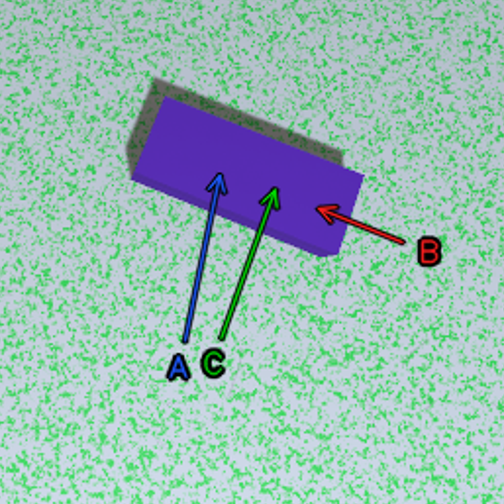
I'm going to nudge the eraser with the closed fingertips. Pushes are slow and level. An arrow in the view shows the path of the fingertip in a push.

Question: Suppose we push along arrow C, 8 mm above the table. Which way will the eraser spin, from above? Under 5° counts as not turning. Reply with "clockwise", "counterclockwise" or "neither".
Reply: counterclockwise
